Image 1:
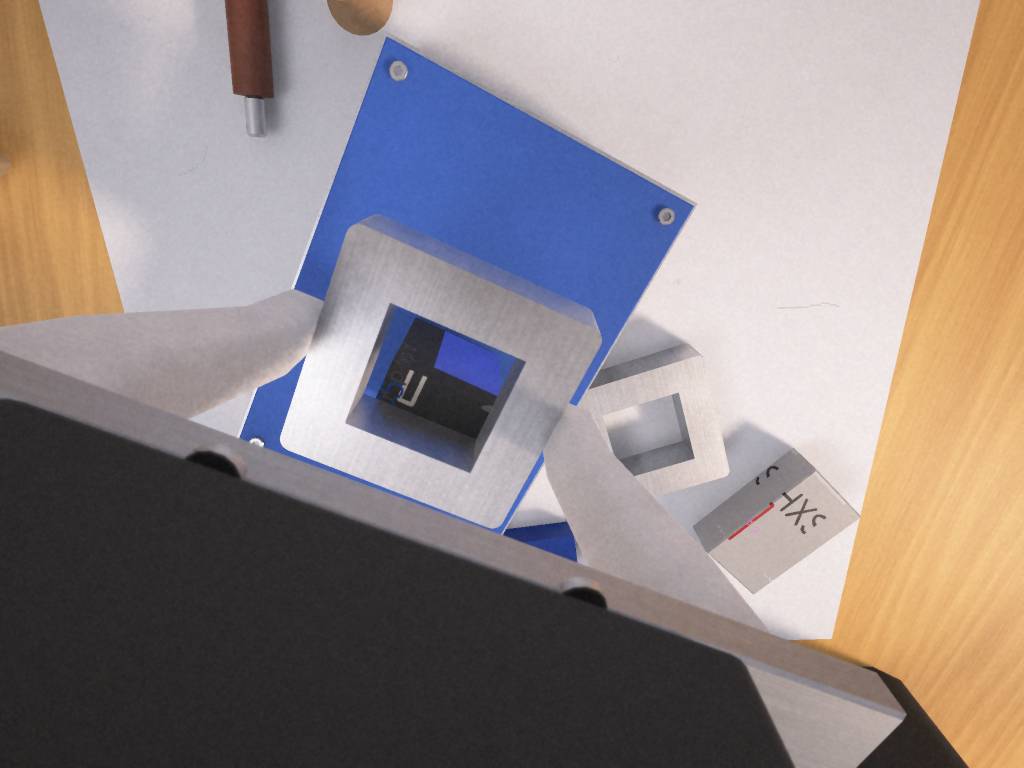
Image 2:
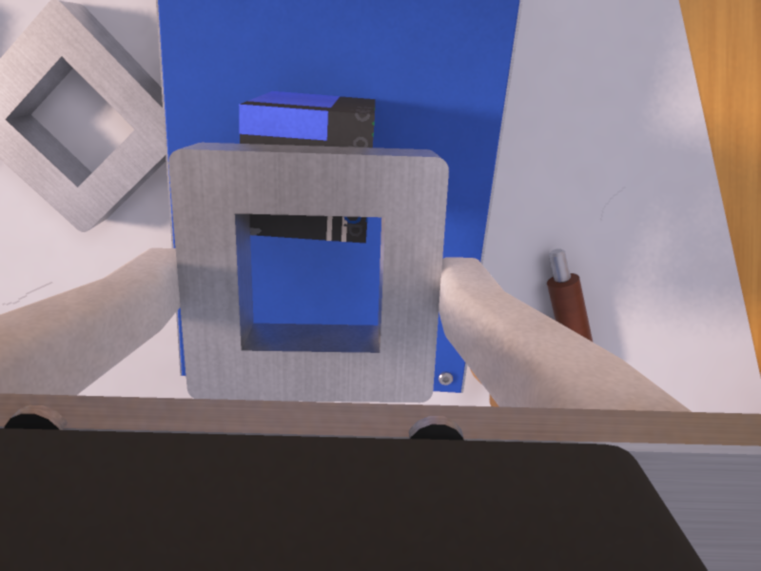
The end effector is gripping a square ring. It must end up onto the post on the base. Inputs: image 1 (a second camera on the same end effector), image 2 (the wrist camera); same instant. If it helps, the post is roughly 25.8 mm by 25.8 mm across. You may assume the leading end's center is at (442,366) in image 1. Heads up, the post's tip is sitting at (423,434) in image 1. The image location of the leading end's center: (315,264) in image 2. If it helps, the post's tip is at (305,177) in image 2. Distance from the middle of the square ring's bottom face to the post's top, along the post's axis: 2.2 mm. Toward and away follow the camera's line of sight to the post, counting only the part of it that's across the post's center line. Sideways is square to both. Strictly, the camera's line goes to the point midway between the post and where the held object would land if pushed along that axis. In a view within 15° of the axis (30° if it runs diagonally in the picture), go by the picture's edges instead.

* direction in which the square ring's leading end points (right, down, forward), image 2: [-0.03, -0.32, 0.95]
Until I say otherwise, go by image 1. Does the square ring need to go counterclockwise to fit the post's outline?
No
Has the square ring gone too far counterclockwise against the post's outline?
Yes
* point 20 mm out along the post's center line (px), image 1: (410,480)
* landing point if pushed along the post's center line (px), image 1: (443,362)
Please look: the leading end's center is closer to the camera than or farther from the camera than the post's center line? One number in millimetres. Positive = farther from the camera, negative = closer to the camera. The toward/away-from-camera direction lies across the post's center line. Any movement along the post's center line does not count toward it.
-17.8
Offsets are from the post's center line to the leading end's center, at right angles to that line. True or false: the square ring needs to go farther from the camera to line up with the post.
True
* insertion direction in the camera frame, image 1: [-0.01, -0.36, 0.93]
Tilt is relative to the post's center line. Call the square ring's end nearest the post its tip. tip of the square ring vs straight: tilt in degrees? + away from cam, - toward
-3°
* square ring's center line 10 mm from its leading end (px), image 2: (312,280)
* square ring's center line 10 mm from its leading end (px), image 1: (435,385)
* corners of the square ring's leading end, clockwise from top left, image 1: (371,209), (598,312), (500,493), (302,414)
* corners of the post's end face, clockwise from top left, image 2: (238,104), (374,114), (366,243), (241,234)
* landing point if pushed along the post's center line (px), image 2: (317,261)
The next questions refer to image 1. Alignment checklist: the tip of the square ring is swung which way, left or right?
right
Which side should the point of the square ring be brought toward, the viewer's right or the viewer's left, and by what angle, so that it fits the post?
The viewer's left, 2°
